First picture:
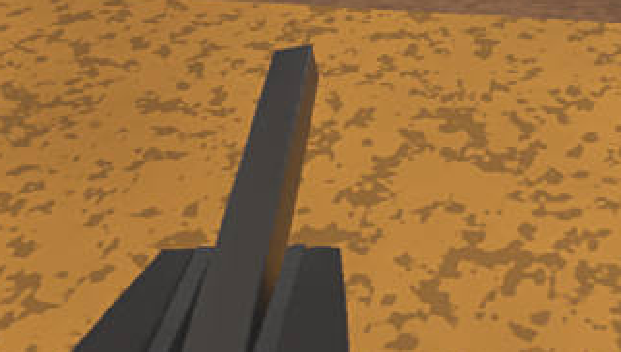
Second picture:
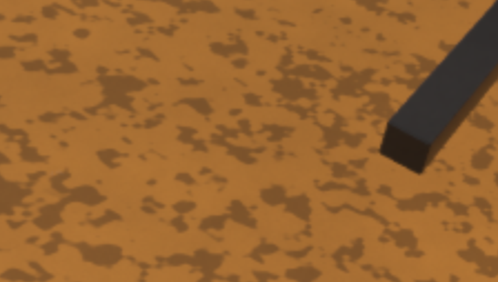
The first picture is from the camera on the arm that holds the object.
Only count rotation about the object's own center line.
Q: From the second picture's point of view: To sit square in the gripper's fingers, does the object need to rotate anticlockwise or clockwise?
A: Anticlockwise
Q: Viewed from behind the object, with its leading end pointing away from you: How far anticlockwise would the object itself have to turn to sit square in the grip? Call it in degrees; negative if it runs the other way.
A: -8
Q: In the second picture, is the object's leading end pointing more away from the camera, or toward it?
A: Toward
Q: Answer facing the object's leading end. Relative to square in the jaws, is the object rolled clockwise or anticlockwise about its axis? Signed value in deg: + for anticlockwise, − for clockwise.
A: -8
